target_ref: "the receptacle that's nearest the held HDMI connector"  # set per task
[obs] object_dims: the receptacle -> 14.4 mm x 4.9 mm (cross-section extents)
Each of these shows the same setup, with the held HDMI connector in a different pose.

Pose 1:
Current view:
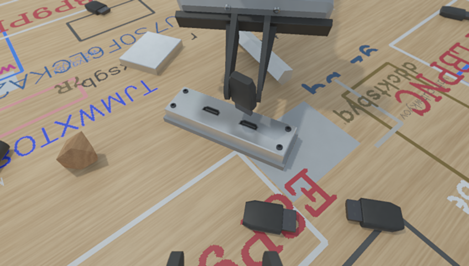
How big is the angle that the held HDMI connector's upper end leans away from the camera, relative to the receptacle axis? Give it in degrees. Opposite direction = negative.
-6

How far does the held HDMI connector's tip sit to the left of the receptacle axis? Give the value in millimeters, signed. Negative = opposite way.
3.6

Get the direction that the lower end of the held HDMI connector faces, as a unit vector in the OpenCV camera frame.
[0.09, 0.52, 0.85]

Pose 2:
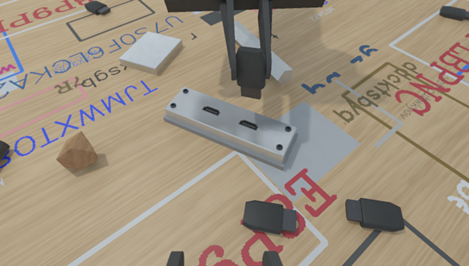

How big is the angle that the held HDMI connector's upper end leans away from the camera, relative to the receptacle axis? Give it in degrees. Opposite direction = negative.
11

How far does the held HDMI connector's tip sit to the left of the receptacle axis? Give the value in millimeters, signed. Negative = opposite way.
-0.9

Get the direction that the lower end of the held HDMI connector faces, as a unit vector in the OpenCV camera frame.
[0.08, 0.74, 0.67]

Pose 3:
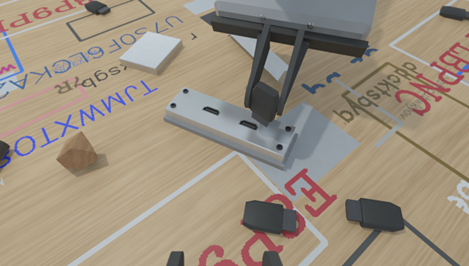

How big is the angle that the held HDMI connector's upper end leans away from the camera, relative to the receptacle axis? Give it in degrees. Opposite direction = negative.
-4

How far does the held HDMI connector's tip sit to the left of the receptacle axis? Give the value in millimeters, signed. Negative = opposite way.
-8.7

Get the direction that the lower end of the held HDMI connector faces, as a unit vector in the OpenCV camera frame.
[-0.04, 0.53, 0.84]

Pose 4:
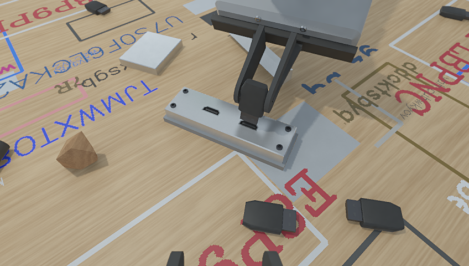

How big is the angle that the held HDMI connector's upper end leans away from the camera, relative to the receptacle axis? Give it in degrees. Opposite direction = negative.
8

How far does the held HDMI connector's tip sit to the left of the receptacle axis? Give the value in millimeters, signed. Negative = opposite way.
0.0

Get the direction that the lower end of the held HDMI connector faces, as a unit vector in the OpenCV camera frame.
[-0.11, 0.69, 0.72]

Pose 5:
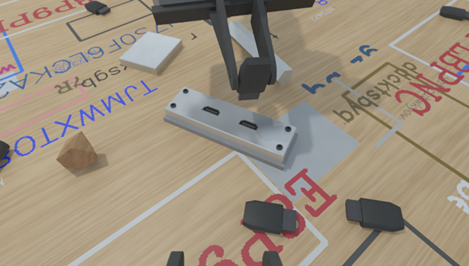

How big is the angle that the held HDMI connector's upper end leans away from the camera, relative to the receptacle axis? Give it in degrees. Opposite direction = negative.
-6

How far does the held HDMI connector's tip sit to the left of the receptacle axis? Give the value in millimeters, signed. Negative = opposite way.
1.7

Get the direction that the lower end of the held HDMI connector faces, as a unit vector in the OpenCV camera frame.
[-0.14, 0.50, 0.86]

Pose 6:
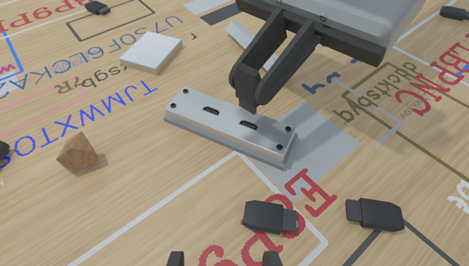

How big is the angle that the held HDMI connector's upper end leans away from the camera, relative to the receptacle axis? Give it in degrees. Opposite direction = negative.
1

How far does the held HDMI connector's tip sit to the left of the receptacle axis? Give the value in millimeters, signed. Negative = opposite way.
0.8

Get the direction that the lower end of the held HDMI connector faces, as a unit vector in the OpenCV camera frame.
[0.06, 0.61, 0.79]

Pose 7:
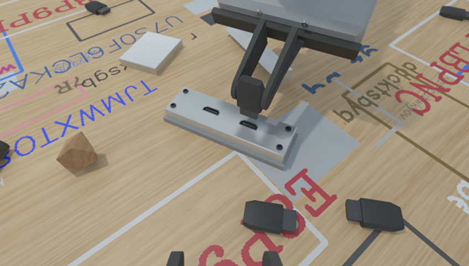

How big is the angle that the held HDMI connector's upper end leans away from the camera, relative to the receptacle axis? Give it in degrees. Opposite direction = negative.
0

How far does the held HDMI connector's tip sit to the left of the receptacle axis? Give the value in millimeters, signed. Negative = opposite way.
0.0

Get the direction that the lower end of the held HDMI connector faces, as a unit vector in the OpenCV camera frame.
[0.01, 0.60, 0.80]

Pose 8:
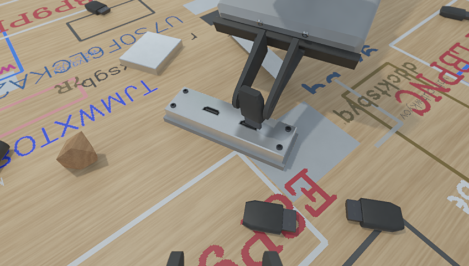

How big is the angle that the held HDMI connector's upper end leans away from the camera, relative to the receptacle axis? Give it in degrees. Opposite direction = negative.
3

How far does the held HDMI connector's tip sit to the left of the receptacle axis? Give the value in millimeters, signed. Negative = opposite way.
-4.1

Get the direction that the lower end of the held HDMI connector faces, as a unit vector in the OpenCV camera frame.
[0.14, 0.63, 0.76]
